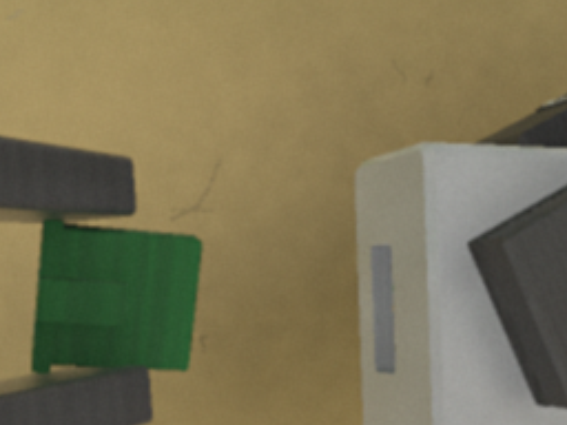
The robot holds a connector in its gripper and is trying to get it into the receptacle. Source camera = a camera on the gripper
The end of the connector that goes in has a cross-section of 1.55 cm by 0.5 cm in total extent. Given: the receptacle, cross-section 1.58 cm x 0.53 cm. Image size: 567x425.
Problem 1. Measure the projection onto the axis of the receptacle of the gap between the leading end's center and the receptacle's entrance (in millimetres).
22.5
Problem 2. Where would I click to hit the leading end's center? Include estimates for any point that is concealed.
(192, 302)
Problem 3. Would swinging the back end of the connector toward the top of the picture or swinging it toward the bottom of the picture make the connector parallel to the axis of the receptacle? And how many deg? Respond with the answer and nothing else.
6° down
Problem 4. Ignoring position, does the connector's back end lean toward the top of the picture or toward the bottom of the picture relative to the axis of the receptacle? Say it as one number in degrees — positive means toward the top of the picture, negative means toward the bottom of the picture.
6
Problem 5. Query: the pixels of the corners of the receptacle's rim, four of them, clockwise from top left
(370, 245), (391, 242), (395, 374), (375, 371)
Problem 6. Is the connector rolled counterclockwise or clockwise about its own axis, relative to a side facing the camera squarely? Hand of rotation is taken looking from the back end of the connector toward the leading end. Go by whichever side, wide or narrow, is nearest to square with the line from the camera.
Clockwise
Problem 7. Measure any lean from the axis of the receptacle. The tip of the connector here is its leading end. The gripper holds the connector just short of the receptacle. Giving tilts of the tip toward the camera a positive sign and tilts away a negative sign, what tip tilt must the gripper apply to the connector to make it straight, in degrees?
-6°
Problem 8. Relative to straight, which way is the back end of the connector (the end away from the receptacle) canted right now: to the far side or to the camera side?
Far side
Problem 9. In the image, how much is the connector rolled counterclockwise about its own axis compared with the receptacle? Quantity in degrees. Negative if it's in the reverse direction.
-12
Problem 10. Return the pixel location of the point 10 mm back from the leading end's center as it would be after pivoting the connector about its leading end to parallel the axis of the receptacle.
(106, 306)
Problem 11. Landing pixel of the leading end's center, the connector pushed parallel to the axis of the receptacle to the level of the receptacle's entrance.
(363, 296)
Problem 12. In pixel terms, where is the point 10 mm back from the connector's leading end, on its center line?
(105, 297)
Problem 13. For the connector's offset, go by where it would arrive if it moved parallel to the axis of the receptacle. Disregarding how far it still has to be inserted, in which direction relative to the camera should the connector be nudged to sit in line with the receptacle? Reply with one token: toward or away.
toward
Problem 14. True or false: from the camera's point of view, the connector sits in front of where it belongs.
False
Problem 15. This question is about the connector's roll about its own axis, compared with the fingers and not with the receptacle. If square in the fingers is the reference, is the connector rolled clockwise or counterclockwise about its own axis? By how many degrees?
12° clockwise
